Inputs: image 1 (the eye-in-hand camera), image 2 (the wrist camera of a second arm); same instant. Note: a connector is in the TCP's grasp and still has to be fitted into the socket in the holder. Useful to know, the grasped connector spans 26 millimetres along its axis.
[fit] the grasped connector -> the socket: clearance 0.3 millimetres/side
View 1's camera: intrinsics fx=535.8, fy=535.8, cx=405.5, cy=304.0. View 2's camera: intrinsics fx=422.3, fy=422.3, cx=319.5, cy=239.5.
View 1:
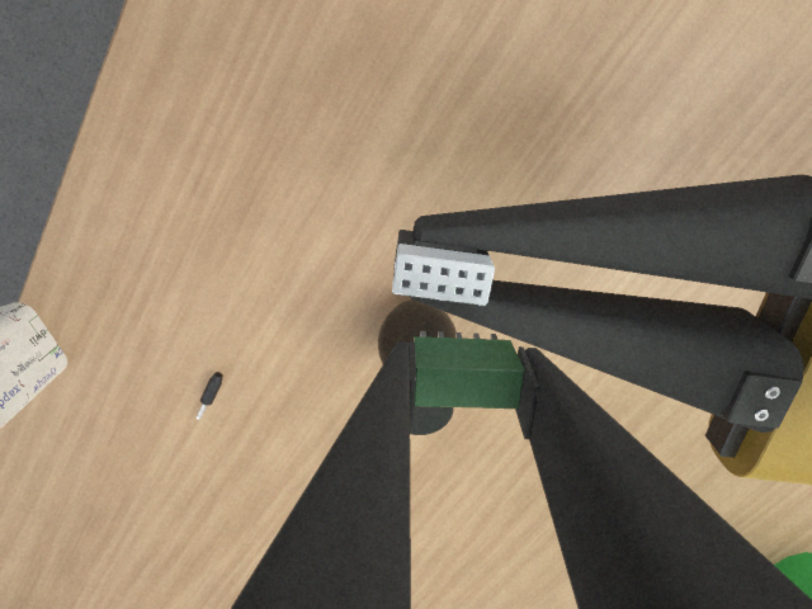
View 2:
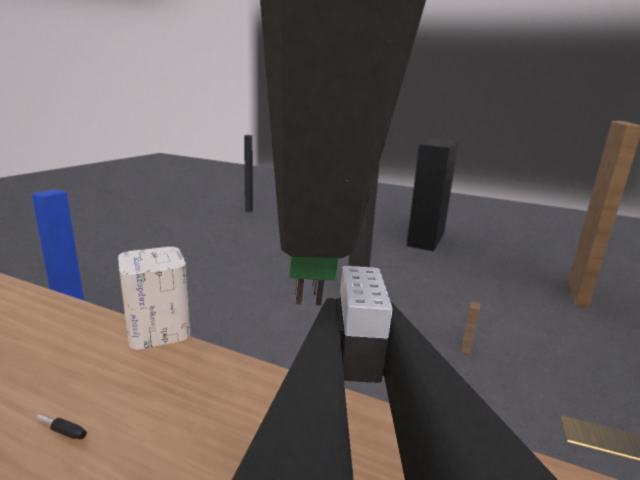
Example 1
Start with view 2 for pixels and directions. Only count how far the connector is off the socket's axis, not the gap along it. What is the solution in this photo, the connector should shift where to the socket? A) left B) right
B
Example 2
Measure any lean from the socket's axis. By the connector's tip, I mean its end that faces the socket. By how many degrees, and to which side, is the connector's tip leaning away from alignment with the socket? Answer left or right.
2 degrees, left
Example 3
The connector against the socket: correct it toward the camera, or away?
away
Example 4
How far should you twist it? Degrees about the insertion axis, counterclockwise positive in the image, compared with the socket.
-5
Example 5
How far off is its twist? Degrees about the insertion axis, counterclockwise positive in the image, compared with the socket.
+5
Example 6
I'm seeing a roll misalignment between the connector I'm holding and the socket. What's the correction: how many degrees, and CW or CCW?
5° CW
